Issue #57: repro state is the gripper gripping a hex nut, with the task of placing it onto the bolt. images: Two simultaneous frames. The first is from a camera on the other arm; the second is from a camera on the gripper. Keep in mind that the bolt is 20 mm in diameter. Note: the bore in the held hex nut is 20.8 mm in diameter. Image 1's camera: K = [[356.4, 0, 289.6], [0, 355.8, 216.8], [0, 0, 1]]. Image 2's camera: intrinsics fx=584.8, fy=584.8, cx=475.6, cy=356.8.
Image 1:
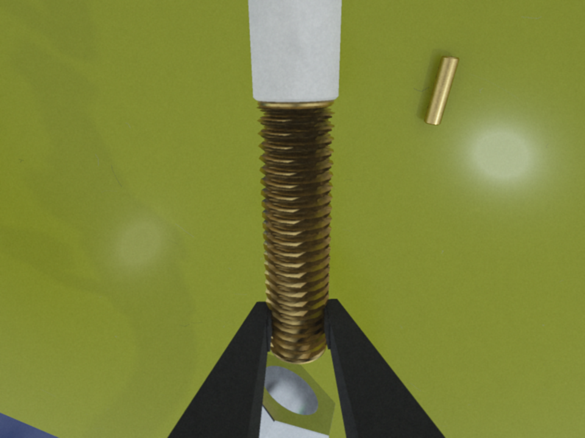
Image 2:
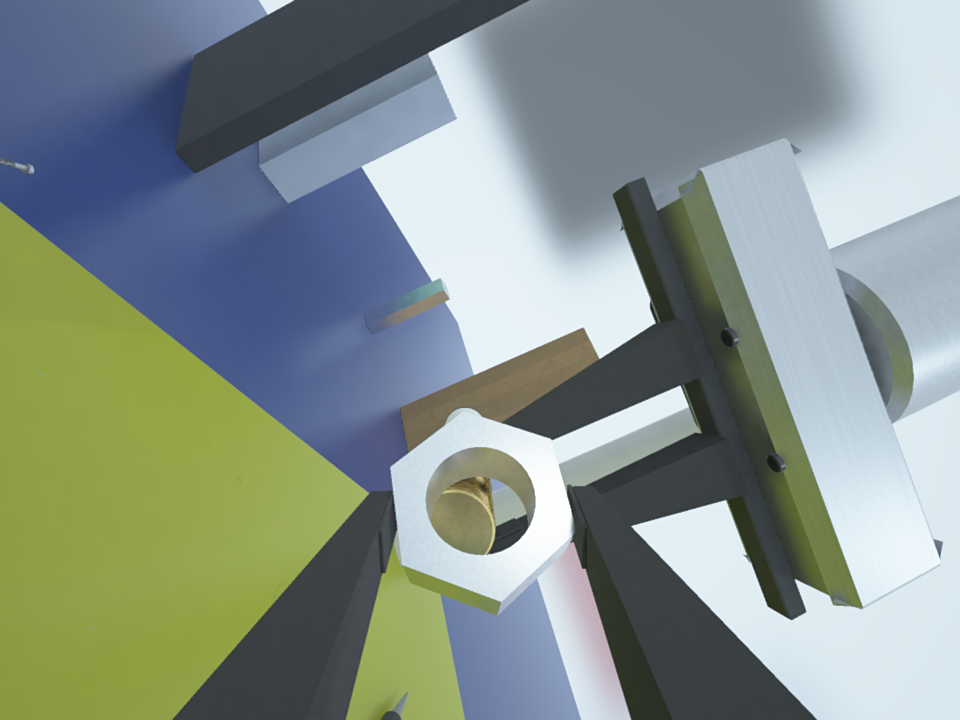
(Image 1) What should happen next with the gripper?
Swing the hex nut's tail end 30° right and 14° farther from the camera, pivoting on its leading end. Shift the hex nut 2.8 mm right and 7.4 mm farther from the camera. Then slide it straight on.
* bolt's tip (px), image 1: [297, 343]
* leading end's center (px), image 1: [290, 388]
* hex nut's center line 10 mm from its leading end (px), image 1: [275, 413]
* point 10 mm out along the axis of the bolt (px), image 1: [298, 366]
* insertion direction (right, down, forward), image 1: [-0.02, -0.93, -0.37]
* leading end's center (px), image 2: [479, 523]
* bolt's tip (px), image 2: [453, 530]
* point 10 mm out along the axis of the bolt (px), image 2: [452, 545]
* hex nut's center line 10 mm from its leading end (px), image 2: [480, 509]
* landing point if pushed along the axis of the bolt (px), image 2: [478, 508]
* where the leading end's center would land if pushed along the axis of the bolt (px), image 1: [289, 360]
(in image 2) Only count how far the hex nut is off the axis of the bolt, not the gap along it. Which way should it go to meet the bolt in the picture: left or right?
Left
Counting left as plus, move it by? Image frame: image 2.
5.6 mm
